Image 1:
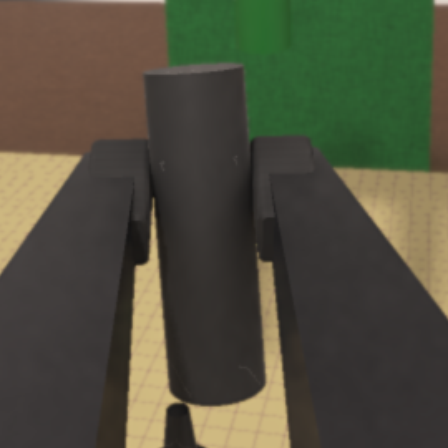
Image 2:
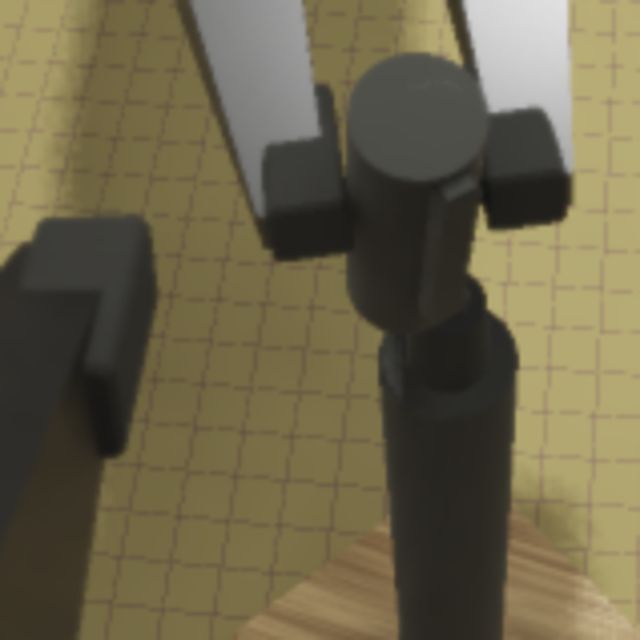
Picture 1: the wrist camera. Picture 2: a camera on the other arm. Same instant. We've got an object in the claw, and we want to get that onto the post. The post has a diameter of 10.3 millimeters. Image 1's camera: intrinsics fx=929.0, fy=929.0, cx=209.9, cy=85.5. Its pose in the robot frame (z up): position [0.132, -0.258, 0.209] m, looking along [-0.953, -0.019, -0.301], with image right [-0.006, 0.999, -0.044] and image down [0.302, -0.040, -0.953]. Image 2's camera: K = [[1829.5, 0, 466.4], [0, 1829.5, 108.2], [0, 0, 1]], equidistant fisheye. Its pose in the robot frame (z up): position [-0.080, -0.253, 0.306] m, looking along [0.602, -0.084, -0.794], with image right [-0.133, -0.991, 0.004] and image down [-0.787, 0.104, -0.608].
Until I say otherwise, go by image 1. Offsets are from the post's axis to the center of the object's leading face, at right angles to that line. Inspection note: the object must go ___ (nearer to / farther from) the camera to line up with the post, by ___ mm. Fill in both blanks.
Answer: Nearer to, 2.6 mm
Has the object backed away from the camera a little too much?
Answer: Yes
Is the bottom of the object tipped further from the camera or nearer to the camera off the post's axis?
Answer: nearer
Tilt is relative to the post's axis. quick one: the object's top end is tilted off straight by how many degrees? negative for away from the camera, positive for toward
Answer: -11.7°
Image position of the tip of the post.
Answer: [177, 409]
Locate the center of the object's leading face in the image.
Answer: [217, 385]
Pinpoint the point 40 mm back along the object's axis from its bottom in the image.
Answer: [194, 84]
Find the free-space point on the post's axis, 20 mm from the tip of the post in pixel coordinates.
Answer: [168, 271]
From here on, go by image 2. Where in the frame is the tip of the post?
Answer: [447, 261]
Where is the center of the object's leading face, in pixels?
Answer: [403, 280]
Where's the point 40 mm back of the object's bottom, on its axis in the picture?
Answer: [417, 124]
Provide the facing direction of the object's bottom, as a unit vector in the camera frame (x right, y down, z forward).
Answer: [-0.06, 0.44, 0.90]
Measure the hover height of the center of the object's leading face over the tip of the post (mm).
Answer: 1.4 mm
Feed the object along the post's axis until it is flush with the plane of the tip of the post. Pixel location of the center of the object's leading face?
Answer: [403, 287]
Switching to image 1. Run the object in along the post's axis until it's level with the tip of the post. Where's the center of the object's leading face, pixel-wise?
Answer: [218, 394]
